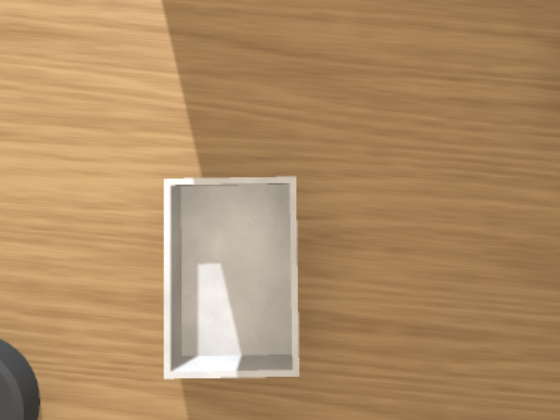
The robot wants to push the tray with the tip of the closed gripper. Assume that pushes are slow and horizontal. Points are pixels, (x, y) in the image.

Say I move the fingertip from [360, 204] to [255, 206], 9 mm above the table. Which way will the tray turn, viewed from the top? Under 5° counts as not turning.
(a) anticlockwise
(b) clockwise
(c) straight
a
